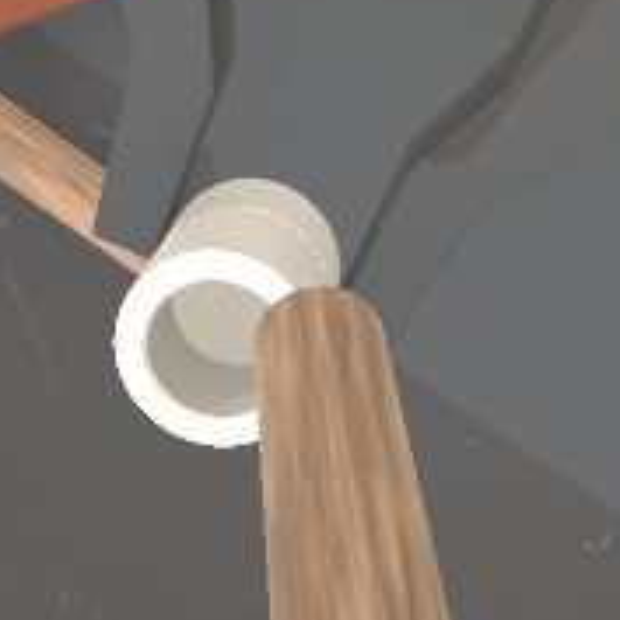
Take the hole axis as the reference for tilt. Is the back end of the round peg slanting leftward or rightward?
It slants rightward.

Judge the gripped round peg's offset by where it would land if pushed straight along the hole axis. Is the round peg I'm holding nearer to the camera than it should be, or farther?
It's nearer than it should be.

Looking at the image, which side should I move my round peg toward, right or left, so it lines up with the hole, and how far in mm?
Left, 11.0 mm

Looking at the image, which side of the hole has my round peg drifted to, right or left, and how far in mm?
Right, 11.0 mm

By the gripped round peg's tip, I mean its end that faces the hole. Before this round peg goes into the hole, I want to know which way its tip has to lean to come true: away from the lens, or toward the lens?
Away from the lens

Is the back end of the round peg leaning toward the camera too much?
No

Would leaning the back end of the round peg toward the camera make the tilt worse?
No
